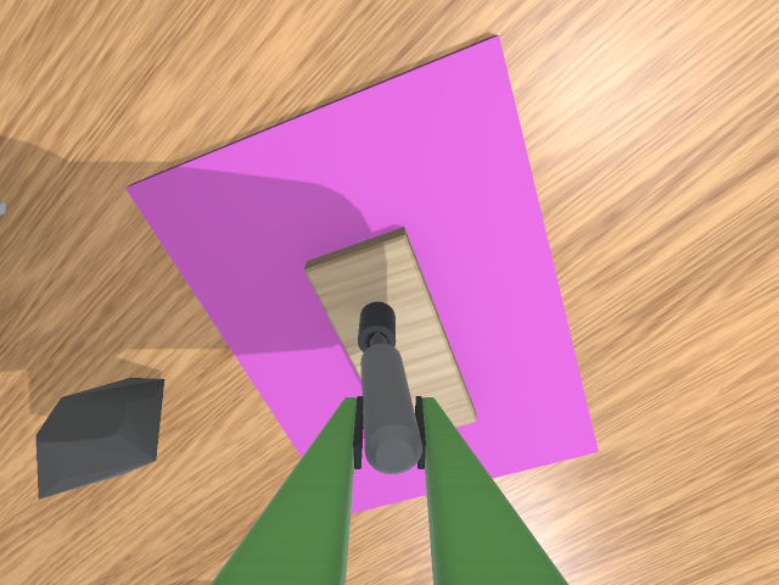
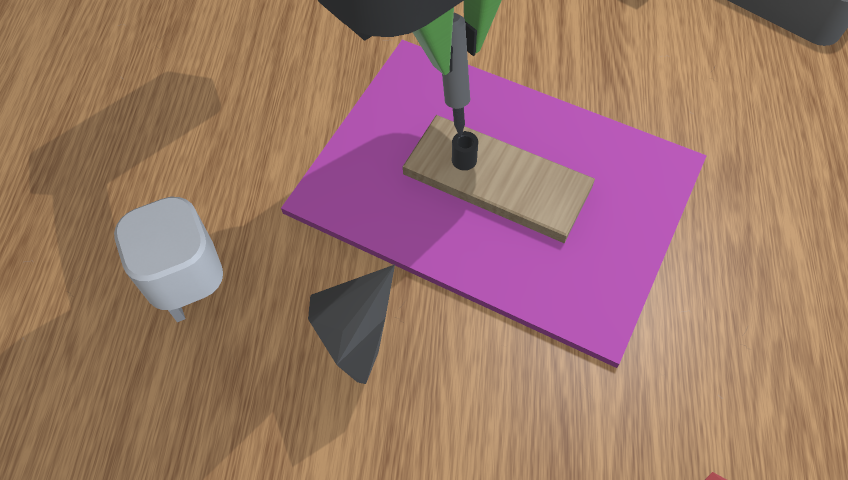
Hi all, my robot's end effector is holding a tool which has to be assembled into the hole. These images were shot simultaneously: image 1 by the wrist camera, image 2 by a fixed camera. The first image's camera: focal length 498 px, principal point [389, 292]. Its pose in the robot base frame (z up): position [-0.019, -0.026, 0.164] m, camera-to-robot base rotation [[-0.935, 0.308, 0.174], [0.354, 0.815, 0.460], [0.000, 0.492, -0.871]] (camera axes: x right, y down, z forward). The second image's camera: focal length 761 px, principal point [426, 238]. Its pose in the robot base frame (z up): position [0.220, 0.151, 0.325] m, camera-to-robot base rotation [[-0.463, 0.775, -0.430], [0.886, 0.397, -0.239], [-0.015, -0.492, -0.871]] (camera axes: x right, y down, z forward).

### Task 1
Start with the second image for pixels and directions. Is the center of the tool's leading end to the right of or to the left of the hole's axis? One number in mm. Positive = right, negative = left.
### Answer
-2.4
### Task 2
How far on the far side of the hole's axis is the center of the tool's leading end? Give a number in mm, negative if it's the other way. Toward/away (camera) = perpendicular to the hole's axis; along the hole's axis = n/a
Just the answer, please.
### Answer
2.6
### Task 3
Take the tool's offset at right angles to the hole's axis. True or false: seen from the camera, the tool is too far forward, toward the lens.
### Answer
False
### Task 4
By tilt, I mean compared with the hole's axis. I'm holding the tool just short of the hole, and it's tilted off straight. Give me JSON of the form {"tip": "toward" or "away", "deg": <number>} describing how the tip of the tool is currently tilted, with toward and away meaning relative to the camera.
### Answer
{"tip": "toward", "deg": 12}
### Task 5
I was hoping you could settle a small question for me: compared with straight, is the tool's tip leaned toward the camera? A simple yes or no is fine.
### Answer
Yes
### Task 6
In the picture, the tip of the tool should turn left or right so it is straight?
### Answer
left
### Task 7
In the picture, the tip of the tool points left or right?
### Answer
right
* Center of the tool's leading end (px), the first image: [377, 333]
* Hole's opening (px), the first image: [376, 341]
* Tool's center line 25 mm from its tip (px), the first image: [382, 366]
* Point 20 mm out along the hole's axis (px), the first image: [375, 380]
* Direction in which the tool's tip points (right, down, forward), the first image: [-0.08, -0.30, 0.95]
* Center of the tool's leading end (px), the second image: [460, 136]
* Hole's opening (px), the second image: [465, 141]
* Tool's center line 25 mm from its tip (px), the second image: [457, 95]
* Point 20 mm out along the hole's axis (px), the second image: [466, 115]
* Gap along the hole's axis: 0.2 mm
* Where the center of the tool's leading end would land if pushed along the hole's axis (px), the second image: [460, 137]
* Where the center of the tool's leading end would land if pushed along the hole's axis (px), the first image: [377, 332]
